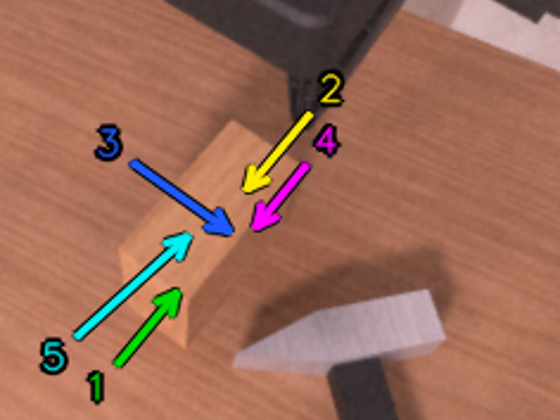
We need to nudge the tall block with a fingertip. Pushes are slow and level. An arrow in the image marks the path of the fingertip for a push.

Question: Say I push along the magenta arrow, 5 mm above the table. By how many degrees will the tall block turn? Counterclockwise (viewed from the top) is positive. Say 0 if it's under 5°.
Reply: 0
